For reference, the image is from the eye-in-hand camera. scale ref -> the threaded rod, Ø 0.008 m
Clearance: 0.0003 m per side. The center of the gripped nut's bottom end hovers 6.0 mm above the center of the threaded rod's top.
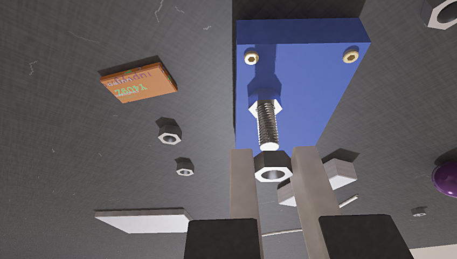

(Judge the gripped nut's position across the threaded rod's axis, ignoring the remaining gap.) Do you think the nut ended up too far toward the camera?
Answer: Yes
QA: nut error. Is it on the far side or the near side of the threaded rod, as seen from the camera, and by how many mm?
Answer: Near side, 3 mm
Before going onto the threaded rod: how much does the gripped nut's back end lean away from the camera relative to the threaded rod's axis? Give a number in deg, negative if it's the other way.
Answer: 0
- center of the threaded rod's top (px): (269, 147)
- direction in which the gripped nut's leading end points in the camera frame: [0.00, -0.83, 0.55]
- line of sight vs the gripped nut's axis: 63°
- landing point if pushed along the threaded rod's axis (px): (269, 144)
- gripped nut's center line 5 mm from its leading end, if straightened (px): (272, 170)
